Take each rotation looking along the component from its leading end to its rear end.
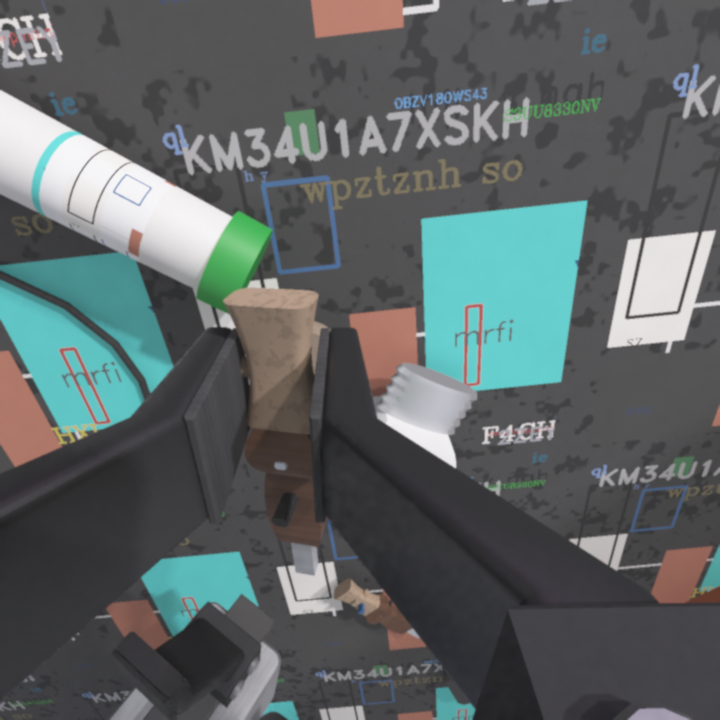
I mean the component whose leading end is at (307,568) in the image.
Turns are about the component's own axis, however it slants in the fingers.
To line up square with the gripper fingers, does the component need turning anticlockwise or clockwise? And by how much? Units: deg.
clockwise, 13 degrees
